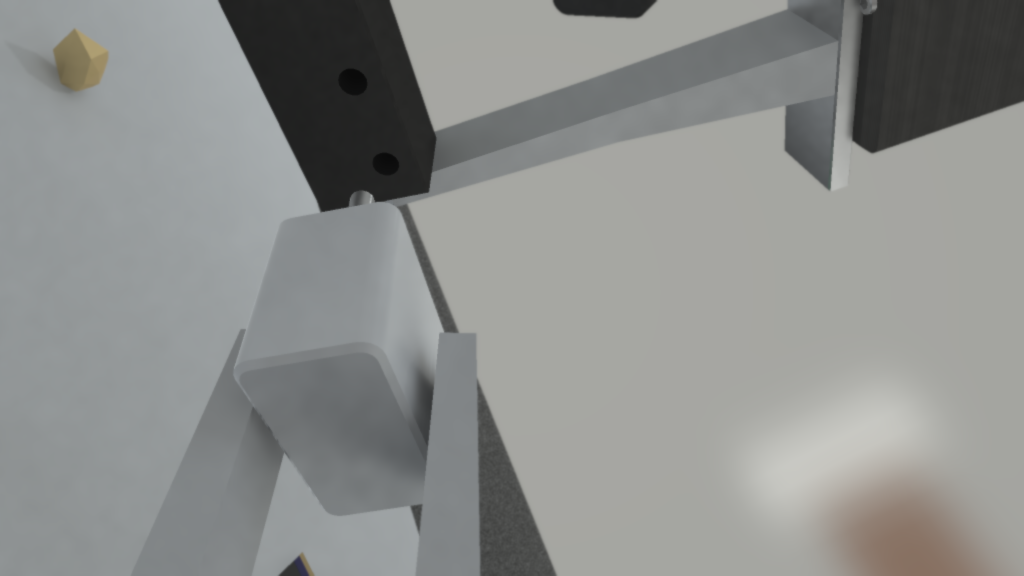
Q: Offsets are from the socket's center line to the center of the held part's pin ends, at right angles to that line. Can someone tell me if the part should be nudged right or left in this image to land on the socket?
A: It should be nudged left.
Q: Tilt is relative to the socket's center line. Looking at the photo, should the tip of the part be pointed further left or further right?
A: It should be pointed further right.
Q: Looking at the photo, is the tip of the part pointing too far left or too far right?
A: It's pointing too far left.
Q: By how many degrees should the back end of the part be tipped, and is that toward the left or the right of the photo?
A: 2.2°, toward the left.
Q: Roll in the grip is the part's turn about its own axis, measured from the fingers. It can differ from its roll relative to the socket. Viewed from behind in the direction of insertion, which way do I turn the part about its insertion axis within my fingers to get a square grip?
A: Clockwise
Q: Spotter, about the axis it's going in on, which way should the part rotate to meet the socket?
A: Counterclockwise
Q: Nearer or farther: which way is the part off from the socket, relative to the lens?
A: Farther
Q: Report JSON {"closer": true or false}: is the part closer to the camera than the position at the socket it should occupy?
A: {"closer": false}
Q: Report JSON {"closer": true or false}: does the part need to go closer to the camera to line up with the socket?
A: {"closer": true}
